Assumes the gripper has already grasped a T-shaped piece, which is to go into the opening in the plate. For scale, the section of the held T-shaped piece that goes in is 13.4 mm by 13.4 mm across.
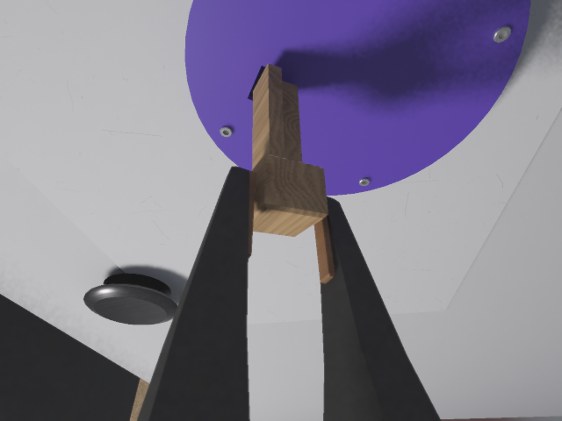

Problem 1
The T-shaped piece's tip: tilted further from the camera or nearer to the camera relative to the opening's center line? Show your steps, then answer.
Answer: If it were straight, the T-shaped piece would be seen about 28° from end-on
It's seen about 45° from end-on
Its tail end leans 45 - 28 = 17° further from the camera, so its tip points nearer to the camera
So: Nearer
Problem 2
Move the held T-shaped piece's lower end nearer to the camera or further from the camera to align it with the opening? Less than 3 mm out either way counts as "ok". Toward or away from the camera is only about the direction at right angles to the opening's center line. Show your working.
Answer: Tip at (278, 83), opening at (271, 90)
Gap along the axis ≈ 3.1 mm
Pushed straight in, it lands at (278, 79)
Its miss has a component of 10.8 px nearer to the camera
Scale that way ≈ 2.63 px/mm
Offset = 10.8 / 2.63 = 4.1 mm
So: Further
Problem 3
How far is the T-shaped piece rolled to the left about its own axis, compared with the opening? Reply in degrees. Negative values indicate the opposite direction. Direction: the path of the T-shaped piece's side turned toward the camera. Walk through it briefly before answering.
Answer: Across its tip, its midline runs from (260, 77) to (295, 89)
Matched to the opening, that would run from (260, 77) to (295, 89)
So it's rolled about 0°
So: 0
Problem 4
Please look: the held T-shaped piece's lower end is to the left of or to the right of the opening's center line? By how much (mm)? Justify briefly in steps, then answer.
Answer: Tip at (278, 83), opening at (271, 90)
Gap along the axis ≈ 3.1 mm
Pushed straight in, it lands at (278, 79)
Its miss has a component of 6.2 px to the right
Scale that way ≈ 2.79 px/mm
Offset = 6.2 / 2.79 = 2.2 mm
So: Right, 2.2 mm
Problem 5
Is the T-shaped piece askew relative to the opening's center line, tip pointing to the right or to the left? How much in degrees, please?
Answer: Left, 1°
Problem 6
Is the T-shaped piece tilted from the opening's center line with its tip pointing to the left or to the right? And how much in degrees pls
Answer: Left, 1°
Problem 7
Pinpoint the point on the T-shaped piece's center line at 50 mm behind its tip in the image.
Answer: (282, 216)
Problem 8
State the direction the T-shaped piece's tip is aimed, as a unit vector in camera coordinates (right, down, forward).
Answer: [-0.03, -0.92, 0.40]
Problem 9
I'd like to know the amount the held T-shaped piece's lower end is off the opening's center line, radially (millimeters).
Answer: 4.7 mm
